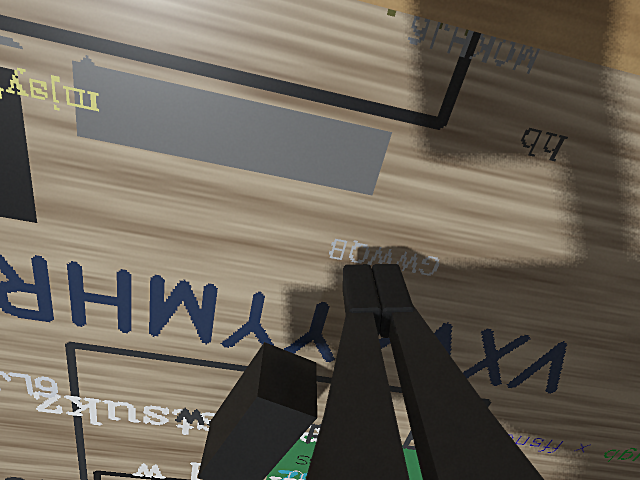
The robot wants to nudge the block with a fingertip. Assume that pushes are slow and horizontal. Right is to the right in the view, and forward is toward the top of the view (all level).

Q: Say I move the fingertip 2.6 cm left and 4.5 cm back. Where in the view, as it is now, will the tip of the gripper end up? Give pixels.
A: (284, 389)

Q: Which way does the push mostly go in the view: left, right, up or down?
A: down

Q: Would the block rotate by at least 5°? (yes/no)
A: no
